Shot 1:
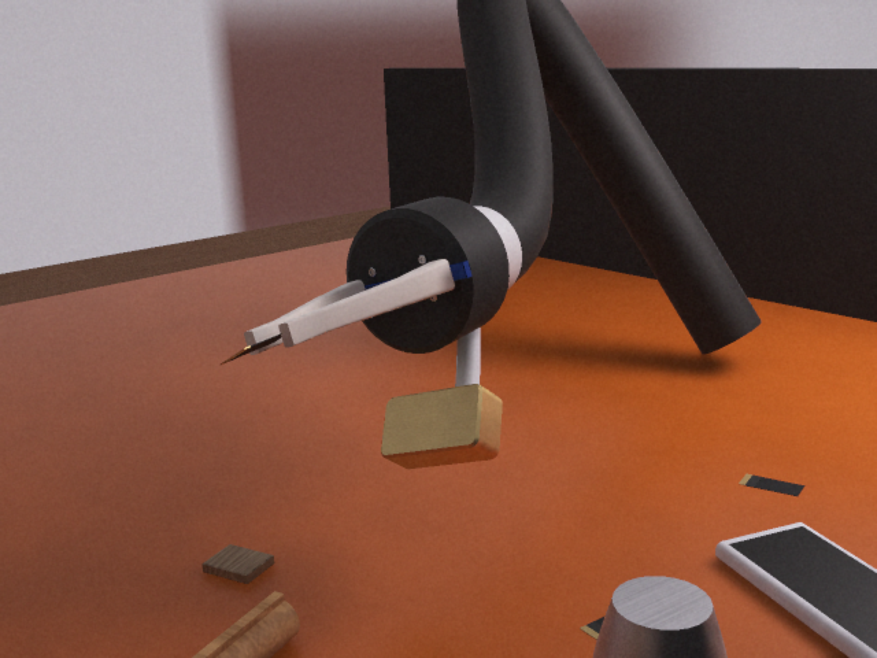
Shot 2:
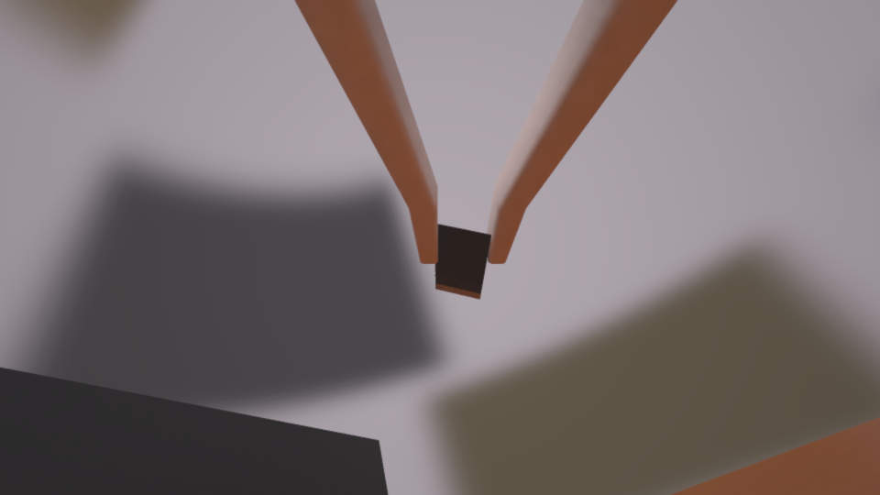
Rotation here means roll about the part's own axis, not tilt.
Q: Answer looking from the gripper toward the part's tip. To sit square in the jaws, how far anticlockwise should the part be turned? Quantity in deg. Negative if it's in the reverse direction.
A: +15
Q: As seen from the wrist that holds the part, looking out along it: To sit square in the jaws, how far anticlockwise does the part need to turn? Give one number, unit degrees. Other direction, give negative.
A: +15
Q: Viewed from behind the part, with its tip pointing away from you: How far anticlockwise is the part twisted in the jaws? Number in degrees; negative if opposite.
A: -15
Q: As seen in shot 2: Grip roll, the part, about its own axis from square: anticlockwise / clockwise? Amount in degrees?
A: Clockwise, 15°
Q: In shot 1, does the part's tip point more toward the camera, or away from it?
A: Toward
